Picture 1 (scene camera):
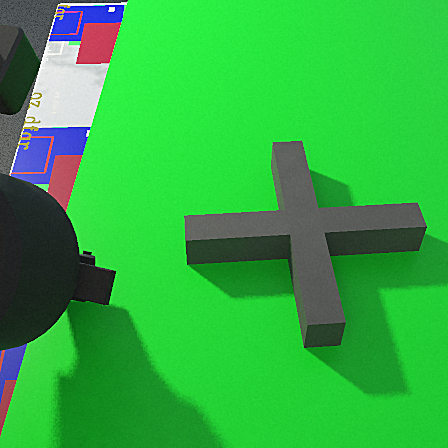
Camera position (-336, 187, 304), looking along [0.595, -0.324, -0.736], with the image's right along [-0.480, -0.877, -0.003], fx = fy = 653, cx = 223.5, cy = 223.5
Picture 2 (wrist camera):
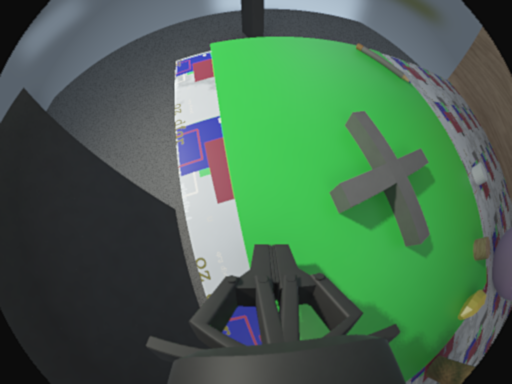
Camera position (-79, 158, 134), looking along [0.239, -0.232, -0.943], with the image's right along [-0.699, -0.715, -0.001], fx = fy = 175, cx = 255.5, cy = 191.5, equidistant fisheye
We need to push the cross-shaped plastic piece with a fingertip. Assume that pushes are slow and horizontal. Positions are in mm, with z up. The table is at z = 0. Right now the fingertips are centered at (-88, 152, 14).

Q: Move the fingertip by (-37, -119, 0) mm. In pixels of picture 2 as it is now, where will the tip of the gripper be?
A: (385, 179)

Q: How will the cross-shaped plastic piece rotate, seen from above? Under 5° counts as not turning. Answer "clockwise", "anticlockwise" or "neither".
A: neither

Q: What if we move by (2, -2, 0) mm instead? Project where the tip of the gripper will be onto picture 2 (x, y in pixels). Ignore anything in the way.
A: (270, 250)

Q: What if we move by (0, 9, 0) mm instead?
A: (261, 263)
